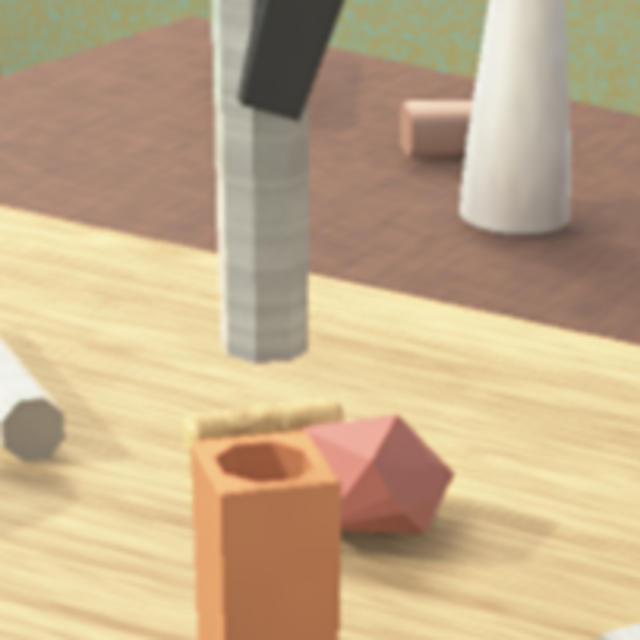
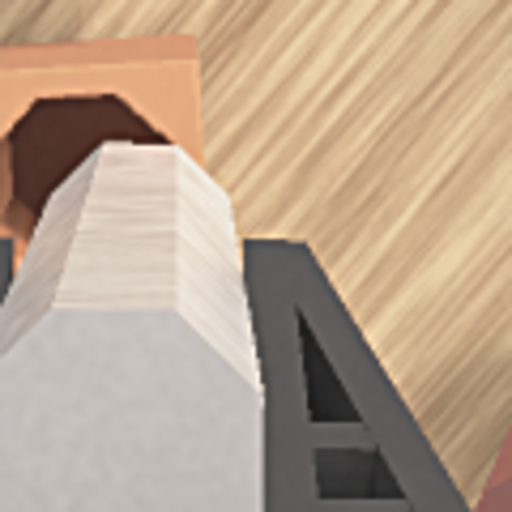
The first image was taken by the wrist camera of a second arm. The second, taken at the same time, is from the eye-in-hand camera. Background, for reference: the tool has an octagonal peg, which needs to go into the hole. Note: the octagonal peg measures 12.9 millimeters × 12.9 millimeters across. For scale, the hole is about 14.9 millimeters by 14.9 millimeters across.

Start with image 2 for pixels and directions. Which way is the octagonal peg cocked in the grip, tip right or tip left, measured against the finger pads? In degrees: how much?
0 degrees
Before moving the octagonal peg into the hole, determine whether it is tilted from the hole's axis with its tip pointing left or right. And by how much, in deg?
0 degrees
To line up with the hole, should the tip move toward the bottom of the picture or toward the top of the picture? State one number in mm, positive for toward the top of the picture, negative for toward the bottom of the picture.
1.2
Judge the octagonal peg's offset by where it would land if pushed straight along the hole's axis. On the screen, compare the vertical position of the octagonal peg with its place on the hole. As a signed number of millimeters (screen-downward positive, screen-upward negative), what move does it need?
-1.2 mm
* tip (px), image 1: x=264, y=347
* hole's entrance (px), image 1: x=264, y=461
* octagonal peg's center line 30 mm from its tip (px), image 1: x=262, y=148
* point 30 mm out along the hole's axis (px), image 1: x=262, y=273
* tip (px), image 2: x=140, y=232
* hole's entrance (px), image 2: x=81, y=189
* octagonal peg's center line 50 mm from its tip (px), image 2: x=124, y=358
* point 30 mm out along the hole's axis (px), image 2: x=64, y=241
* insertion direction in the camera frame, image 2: [-0.03, -0.10, 0.99]
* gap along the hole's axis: 16.6 mm
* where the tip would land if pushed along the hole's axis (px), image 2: x=143, y=204
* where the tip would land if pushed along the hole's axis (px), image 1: x=266, y=447
